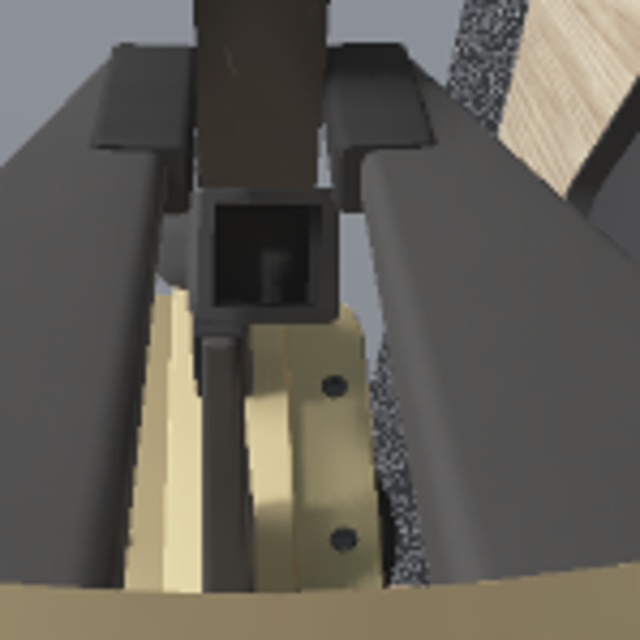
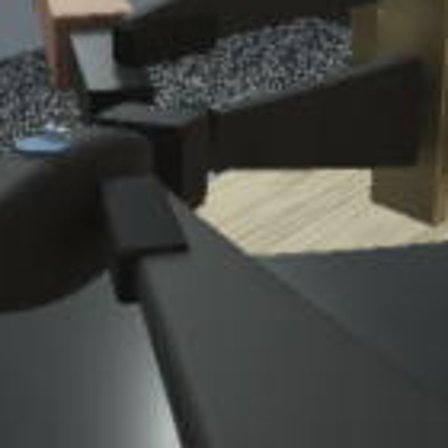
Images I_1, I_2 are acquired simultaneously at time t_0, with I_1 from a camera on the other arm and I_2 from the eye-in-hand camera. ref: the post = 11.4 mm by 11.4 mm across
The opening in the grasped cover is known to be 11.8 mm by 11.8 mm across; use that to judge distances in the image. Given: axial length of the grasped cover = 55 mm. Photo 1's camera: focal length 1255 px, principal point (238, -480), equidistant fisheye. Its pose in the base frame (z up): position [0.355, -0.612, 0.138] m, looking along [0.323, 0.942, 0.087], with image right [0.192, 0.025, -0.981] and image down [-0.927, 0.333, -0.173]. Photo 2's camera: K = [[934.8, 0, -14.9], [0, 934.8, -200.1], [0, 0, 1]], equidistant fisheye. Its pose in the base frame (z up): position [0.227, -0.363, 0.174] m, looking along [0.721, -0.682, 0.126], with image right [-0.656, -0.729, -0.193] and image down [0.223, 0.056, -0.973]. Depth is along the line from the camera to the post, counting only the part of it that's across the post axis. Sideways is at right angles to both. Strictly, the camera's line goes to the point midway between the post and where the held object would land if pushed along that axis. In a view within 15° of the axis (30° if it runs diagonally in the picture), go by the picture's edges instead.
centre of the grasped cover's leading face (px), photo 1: (268, 255)
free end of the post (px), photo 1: (257, 144)
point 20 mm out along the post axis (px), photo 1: (255, 247)
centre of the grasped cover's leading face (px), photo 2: (163, 153)
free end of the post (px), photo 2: (122, 118)
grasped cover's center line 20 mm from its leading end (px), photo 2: (105, 187)
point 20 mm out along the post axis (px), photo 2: (140, 161)
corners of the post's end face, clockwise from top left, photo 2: (89, 90), (154, 85), (155, 146), (90, 151)
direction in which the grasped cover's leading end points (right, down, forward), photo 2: [0.57, 0.09, 0.82]
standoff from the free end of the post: 15 mm
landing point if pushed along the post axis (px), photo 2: (148, 123)
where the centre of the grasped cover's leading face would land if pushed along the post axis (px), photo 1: (270, 179)
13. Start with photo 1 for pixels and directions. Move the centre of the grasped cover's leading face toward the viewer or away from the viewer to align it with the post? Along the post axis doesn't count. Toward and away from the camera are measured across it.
away
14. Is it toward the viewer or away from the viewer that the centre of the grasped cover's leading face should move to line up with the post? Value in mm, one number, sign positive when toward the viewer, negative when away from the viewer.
-4
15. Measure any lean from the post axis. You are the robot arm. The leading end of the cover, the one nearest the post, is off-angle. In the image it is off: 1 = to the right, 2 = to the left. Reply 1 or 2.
1
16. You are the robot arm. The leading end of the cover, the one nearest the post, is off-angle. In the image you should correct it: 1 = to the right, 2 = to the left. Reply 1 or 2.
2
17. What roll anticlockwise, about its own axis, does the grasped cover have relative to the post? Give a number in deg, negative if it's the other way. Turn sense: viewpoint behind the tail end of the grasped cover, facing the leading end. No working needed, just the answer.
-1
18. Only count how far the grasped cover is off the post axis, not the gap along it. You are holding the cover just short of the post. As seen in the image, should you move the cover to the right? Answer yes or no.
No
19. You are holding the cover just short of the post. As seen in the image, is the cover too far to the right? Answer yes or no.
Yes
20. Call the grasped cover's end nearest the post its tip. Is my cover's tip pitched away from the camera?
No.
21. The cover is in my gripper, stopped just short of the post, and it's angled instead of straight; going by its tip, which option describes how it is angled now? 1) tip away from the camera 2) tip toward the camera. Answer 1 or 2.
2
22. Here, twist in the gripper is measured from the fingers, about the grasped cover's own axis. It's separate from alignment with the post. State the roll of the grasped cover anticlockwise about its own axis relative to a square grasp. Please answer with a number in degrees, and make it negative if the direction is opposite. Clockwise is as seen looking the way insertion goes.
-3
